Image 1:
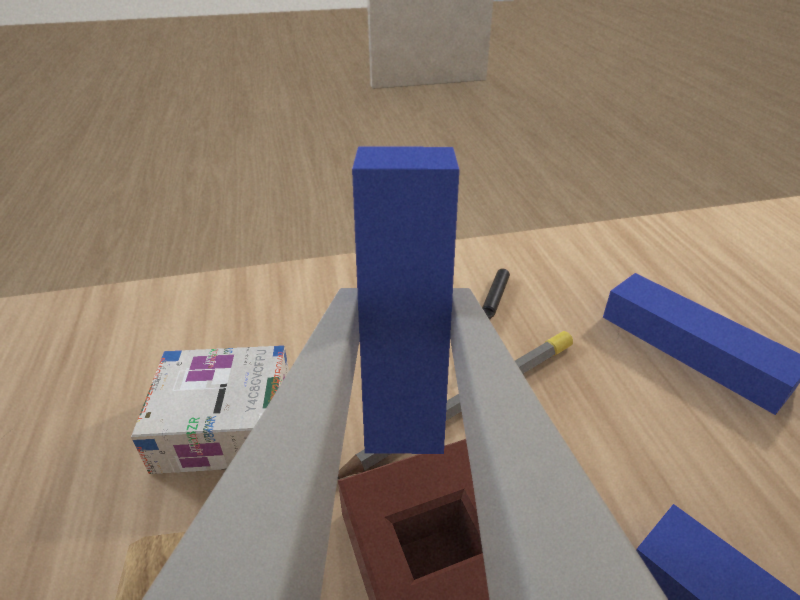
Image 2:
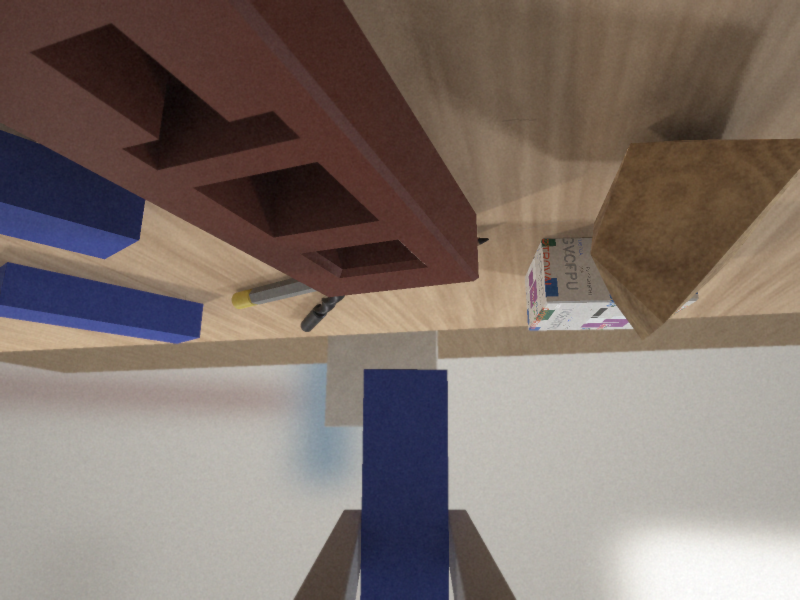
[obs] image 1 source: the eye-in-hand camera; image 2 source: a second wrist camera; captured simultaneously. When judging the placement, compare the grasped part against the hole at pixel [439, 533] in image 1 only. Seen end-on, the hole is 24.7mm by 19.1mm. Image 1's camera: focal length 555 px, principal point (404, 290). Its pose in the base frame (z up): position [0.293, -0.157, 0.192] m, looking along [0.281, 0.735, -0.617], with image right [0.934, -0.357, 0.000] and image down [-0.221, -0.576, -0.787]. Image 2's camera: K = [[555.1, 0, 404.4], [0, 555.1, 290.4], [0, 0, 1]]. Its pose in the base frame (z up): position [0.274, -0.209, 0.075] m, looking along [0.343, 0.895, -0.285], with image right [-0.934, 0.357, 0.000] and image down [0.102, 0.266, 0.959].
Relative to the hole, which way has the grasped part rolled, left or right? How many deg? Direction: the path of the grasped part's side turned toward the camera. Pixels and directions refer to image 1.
Left, 21°

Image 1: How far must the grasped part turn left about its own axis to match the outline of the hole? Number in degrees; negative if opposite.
-21

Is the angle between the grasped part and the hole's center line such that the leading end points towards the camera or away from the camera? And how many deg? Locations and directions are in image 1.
Towards, 8°

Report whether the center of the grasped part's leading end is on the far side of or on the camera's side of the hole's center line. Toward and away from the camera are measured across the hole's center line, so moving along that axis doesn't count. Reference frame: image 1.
Far side
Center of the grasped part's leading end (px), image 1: (404, 432)
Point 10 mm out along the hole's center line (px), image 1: (440, 516)
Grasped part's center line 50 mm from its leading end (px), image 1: (405, 292)
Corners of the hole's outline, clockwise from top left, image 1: (392, 520), (461, 495), (488, 547), (414, 576)
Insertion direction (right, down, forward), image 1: [0.00, 0.79, 0.62]
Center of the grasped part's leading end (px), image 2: (405, 369)
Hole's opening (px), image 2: (366, 260)
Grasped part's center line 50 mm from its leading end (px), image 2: (404, 548)
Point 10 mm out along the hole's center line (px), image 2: (365, 295)
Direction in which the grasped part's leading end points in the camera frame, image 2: [0.00, -0.99, 0.15]
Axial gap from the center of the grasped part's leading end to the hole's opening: 27.7 mm
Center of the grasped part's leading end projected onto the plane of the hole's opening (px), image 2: (405, 280)
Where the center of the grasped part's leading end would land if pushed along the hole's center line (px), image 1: (404, 483)

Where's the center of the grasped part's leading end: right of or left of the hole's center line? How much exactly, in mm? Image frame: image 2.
Right, 11.6 mm

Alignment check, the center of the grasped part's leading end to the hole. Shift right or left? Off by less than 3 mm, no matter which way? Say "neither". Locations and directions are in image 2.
Left
